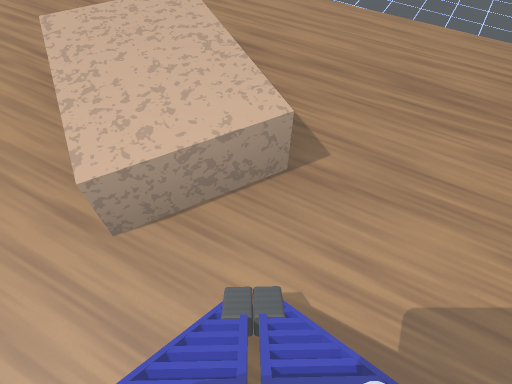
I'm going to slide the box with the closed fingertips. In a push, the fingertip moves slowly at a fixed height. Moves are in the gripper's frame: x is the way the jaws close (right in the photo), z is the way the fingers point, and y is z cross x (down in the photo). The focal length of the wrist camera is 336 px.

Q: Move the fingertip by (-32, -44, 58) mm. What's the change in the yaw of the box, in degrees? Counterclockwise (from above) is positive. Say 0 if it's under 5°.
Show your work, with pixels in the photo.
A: The push goes from (252, 295) to (178, 134).
In the photo, it goes mostly up.
The center of mass is at (157, 89). Projected to the push's height, it's at (160, 98).
The push's line passes through the center of mass.
Pushing up, through the center of mass, slides it with almost no turn.
Answer: 0

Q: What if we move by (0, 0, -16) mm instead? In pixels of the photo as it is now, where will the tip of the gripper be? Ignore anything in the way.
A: (253, 329)

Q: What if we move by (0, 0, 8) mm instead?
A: (252, 281)

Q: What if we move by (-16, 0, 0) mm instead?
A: (203, 296)

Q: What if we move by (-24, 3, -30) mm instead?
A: (155, 381)

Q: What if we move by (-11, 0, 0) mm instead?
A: (219, 296)

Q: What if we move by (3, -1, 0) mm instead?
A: (261, 291)
